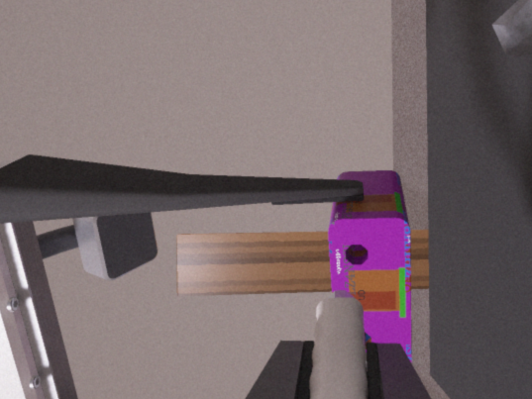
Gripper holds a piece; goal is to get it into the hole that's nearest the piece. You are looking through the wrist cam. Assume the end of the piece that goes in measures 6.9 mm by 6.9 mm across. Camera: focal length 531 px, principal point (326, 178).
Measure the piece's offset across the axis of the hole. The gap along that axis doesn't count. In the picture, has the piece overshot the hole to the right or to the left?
It has overshot to the left.

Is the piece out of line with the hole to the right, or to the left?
left

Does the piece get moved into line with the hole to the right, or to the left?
right

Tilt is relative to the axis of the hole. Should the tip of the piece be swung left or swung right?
It should be swung right.
